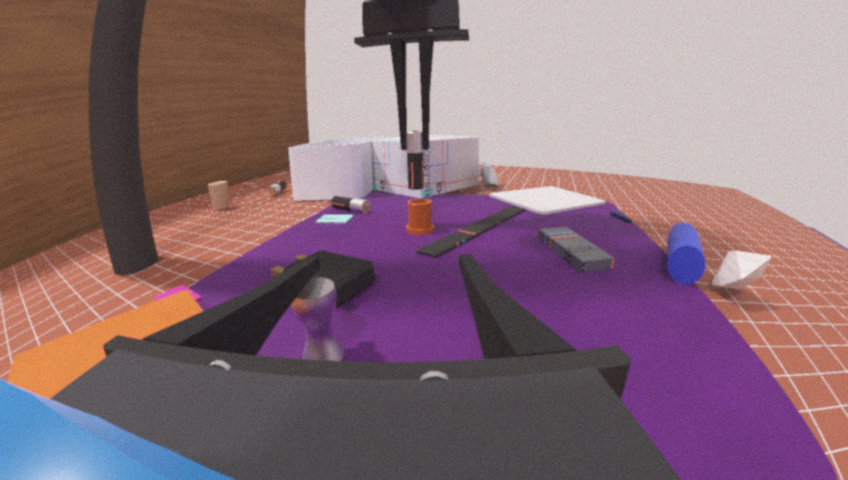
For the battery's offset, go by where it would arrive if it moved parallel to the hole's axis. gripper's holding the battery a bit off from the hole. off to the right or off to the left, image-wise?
to the left

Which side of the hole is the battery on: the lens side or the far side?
the far side

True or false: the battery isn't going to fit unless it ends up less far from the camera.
True
